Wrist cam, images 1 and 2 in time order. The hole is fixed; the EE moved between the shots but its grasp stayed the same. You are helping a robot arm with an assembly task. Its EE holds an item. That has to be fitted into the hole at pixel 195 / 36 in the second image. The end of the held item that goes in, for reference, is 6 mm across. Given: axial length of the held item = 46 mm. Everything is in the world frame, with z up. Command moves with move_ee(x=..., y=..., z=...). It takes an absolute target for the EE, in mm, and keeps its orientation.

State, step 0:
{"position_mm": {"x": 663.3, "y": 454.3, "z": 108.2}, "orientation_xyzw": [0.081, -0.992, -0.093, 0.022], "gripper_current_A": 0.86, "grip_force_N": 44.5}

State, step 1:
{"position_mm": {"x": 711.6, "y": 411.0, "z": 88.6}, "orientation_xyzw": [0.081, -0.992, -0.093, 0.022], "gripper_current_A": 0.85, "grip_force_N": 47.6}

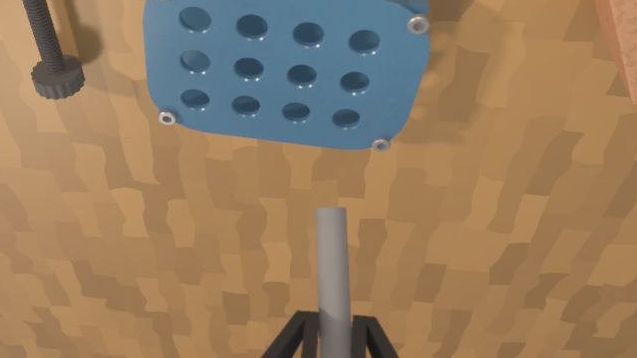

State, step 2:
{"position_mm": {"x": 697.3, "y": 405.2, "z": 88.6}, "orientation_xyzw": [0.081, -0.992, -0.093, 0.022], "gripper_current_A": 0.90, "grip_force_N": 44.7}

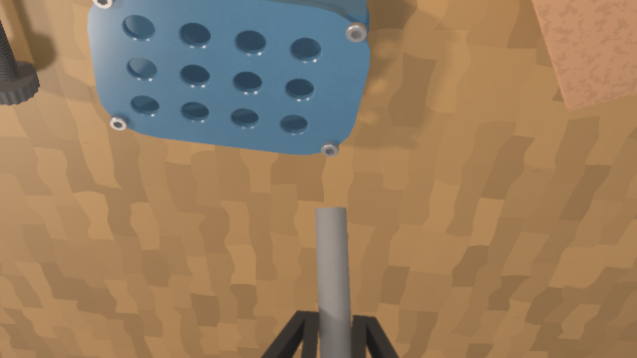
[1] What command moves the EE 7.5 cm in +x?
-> move_ee(x=772.3, y=405.2, z=88.6)

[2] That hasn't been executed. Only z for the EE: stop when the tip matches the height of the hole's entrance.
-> move_ee(x=697.3, y=405.2, z=34.9)

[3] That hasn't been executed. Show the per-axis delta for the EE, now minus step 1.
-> {"x": -14.3, "y": -5.8, "z": 0.0}
